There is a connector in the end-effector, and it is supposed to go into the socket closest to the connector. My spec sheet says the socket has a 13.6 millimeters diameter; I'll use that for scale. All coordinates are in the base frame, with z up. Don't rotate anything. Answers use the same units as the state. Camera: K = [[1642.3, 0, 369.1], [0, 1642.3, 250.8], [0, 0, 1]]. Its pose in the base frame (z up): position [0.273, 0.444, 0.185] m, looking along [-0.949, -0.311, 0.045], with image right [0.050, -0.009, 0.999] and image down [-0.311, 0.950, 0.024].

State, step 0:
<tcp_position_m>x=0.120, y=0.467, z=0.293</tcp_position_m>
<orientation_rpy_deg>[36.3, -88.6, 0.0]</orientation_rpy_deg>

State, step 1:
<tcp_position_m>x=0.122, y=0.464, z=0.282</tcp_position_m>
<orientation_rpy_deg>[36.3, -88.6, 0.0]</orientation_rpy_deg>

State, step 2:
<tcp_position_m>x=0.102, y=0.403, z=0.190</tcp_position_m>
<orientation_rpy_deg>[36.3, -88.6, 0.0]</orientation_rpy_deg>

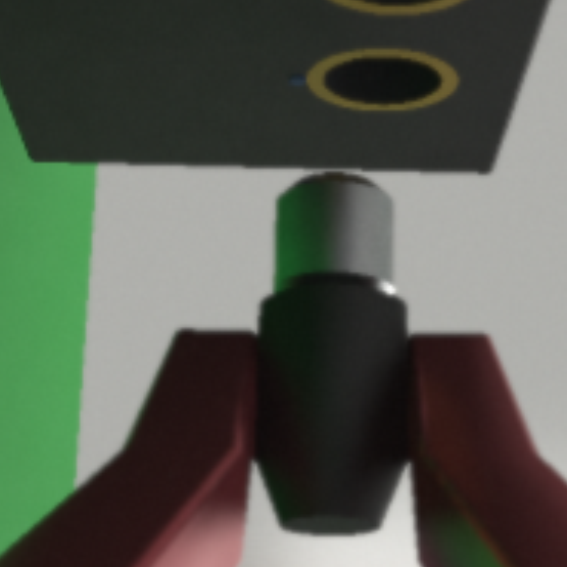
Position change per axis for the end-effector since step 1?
x=-0.020, y=-0.061, z=-0.092
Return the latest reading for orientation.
[36.3, -88.6, 0.0]
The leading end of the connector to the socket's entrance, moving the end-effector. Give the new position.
x=0.101, y=0.389, z=0.195
